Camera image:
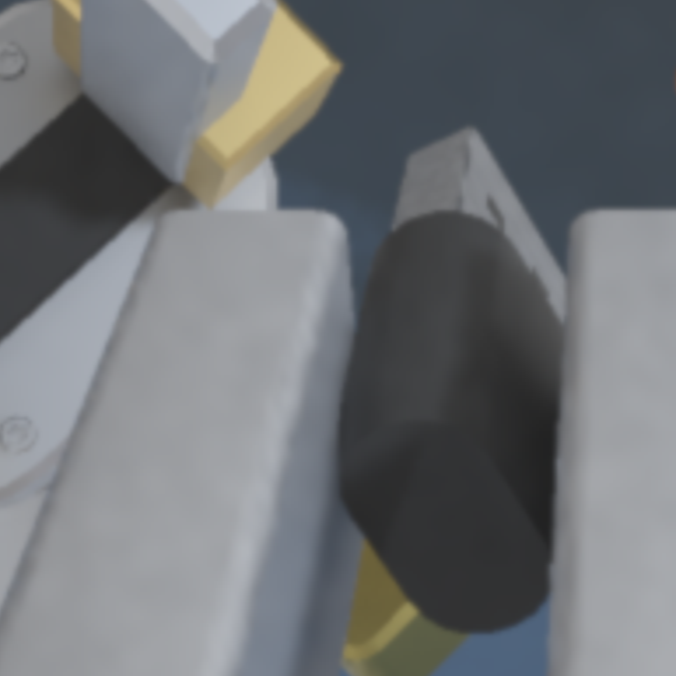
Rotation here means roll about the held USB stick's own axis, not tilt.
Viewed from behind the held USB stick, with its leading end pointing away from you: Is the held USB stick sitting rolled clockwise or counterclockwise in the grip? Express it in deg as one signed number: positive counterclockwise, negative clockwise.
27
